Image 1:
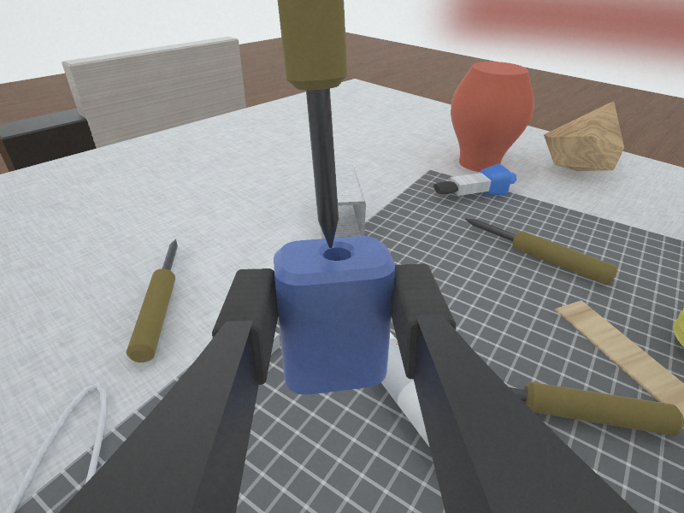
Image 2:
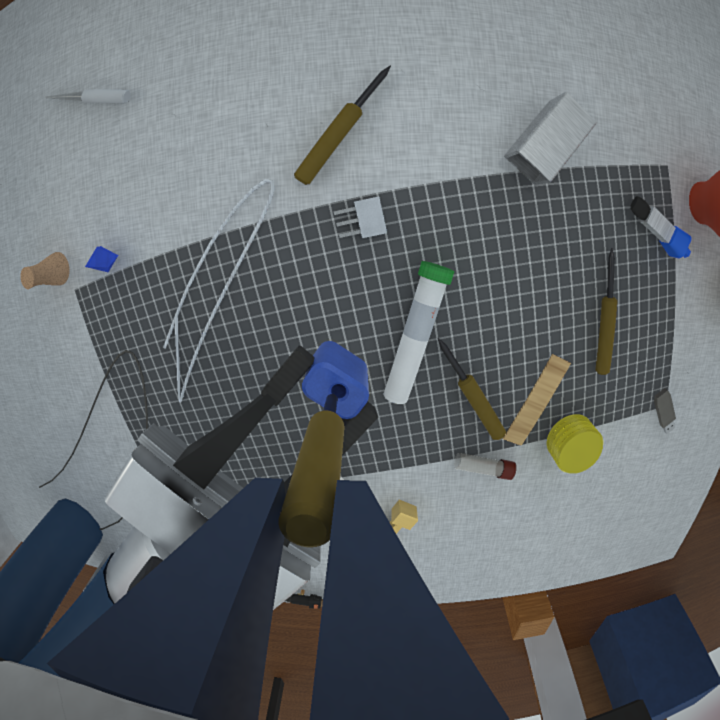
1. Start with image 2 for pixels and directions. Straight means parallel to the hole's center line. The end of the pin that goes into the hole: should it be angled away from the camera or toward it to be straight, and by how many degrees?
Toward the camera, 5°

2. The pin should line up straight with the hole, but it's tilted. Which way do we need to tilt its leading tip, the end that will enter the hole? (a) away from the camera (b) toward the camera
b

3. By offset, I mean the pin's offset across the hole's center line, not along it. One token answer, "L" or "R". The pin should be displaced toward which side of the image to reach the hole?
R

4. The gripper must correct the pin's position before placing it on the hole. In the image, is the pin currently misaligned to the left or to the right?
To the left

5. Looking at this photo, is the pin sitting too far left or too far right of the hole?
It's sitting too far left.
